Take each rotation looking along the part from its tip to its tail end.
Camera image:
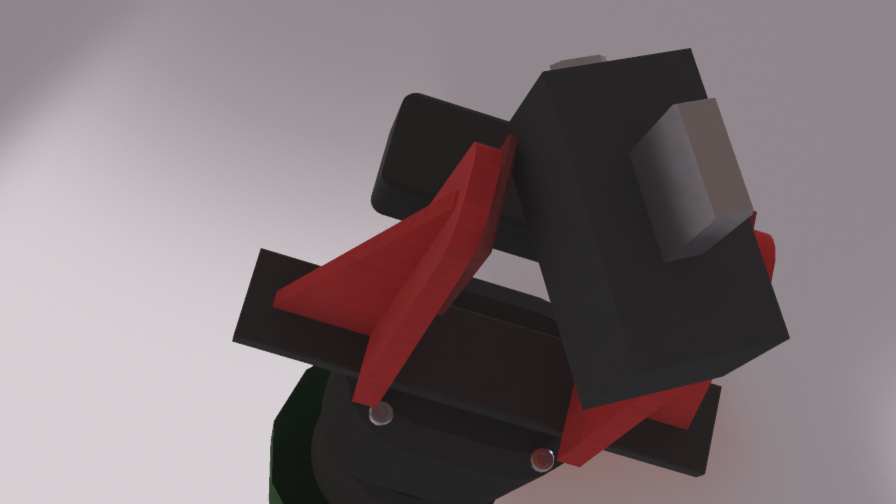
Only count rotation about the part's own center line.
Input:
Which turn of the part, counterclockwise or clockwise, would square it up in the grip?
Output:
Clockwise
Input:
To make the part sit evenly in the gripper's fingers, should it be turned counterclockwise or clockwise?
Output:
Clockwise
